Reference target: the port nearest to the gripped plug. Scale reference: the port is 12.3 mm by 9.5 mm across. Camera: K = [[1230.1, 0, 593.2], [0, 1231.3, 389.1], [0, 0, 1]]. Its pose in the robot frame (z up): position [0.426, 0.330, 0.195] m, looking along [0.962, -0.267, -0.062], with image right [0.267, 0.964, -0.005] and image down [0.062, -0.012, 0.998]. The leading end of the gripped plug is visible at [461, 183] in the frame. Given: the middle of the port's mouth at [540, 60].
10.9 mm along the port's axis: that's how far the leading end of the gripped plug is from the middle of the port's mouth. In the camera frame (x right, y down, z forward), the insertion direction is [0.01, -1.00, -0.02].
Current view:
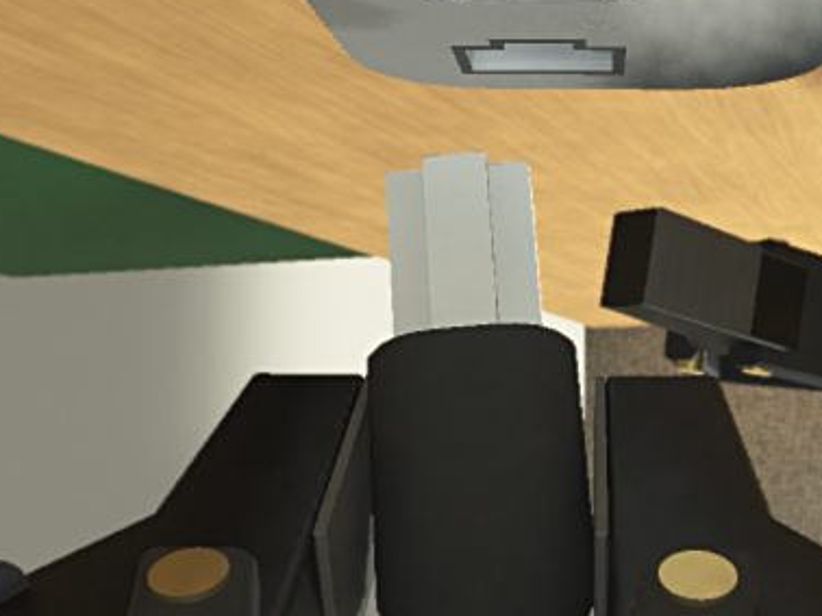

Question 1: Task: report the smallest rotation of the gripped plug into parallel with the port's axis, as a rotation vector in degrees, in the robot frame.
[10, 16, 0]

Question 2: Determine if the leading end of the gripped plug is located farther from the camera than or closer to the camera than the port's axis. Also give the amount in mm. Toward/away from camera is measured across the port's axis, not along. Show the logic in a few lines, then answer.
Leading end at [461, 183], port at [540, 60]
Gap along the axis ≈ 10.9 mm
Pushed straight in, it lands at [461, 52]
Its miss has a component of 6.3 px closer to the camera
Scale that way ≈ 2.96 px/mm
Offset = 6.3 / 2.96 = 2.1 mm
So: 2.1 mm closer

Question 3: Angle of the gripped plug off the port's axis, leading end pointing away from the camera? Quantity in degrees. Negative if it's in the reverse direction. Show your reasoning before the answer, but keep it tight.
If it were straight, the gripped plug would be seen about 82° from end-on
It's seen about 63° from end-on
Its back end leans 82 - 63 = 19° closer to the camera, so its leading end points farther from the camera
So: 19

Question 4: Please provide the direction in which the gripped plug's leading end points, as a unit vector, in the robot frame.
[0.19, -0.15, -0.97]

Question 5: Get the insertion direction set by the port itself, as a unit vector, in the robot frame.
[-0.08, 0.02, -1.00]

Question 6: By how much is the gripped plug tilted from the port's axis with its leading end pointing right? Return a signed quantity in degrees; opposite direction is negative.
-4

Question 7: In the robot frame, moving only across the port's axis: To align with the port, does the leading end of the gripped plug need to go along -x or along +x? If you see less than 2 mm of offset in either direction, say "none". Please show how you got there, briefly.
Move right ≈ 6.7 mm, along [0.34, 0.94, -0.01]
Move farther from the camera ≈ 2.1 mm, along [0.94, -0.34, -0.08]
x: 6.7 × 0.34 + 2.1 × 0.94 = 4.3 mm
So: +x
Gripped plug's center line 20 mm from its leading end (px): [476, 412]
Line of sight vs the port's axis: 76 deg
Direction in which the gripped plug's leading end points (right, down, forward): [-0.09, -0.95, 0.29]
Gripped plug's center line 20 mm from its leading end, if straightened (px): [460, 421]
